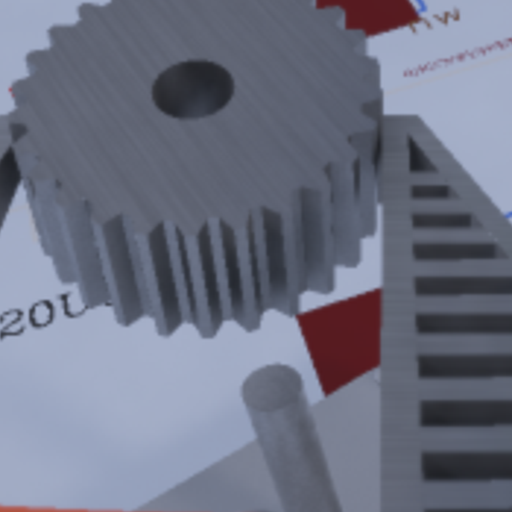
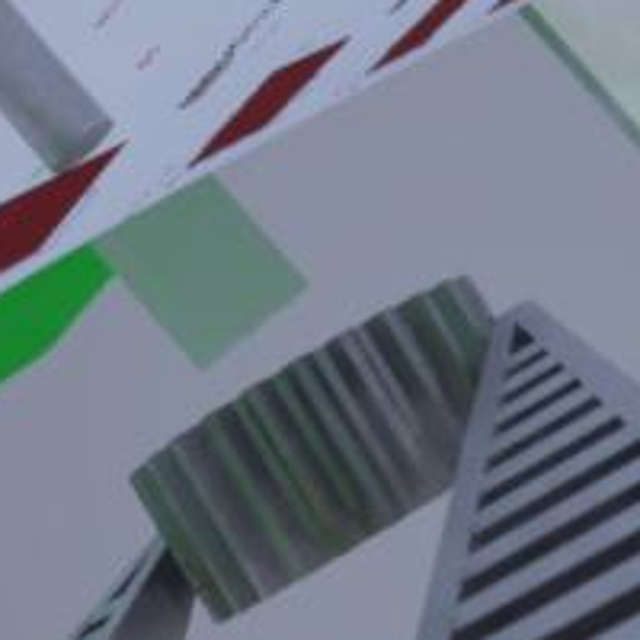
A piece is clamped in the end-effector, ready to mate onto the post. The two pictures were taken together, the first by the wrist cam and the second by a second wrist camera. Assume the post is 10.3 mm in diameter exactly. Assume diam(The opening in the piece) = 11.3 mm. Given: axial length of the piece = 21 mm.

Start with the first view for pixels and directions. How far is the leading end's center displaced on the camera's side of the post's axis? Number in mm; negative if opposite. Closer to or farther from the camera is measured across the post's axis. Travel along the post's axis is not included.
-2.0
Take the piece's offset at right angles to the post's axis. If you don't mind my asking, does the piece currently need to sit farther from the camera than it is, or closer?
closer
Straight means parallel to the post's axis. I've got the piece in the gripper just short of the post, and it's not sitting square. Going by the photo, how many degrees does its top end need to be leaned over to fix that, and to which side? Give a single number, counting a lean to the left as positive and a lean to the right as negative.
6°
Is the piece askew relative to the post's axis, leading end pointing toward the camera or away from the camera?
away
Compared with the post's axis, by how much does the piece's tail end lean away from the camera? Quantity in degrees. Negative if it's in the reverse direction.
-10
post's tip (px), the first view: (271, 387)
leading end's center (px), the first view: (208, 194)
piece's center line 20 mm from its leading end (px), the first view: (193, 95)
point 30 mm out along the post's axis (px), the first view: (229, 256)
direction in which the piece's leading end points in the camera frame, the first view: [0.00, 0.70, 0.71]
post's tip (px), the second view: (83, 147)
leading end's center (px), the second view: (299, 378)
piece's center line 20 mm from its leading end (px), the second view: (380, 512)
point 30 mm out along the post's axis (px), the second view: (234, 321)
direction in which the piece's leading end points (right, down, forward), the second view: [-0.52, -0.86, -0.03]
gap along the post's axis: 40.9 mm
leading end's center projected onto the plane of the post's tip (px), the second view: (92, 142)
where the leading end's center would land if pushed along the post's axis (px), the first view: (267, 379)
